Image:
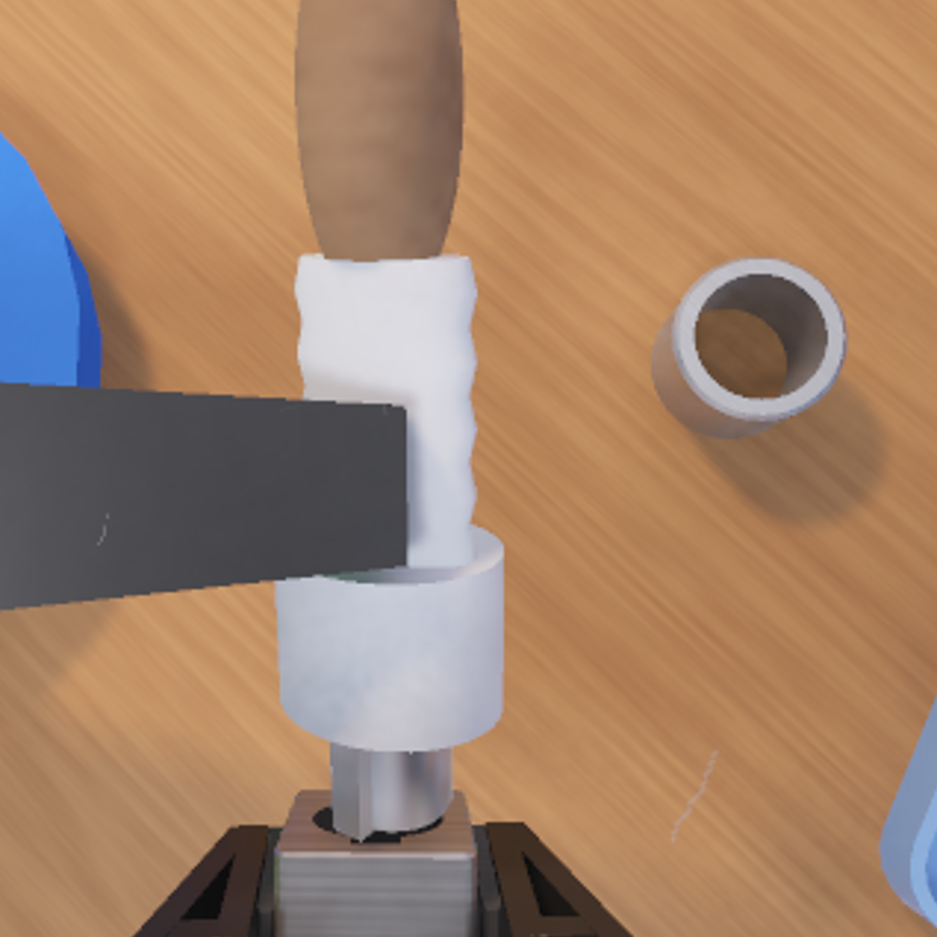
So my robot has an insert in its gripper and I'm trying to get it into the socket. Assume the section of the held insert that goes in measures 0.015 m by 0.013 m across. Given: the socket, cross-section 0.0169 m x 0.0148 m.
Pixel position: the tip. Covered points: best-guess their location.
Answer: (391, 798)

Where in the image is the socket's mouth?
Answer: (377, 817)

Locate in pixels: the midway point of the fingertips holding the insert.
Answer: (406, 478)

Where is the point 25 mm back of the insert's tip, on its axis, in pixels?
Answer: (387, 580)

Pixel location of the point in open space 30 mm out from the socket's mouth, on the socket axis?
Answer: (374, 550)

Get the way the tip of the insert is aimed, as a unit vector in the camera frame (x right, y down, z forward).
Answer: [0.03, 0.97, 0.26]

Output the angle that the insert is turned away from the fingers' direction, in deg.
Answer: 90

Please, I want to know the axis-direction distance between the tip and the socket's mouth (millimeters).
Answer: 4

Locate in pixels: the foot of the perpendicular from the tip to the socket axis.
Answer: (377, 785)

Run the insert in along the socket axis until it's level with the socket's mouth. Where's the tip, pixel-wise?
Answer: (392, 832)

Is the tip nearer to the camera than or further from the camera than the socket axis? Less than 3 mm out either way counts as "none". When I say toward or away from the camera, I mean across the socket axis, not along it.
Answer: nearer

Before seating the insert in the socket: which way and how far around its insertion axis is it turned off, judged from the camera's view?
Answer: clockwise 32°

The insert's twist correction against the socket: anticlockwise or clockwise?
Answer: The twist correction is anticlockwise.

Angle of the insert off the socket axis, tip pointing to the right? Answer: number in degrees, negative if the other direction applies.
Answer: 0

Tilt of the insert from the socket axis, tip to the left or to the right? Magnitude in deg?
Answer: 0 deg

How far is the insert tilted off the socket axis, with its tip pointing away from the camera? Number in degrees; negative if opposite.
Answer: 17

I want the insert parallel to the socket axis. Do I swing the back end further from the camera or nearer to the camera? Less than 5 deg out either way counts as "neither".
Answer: further
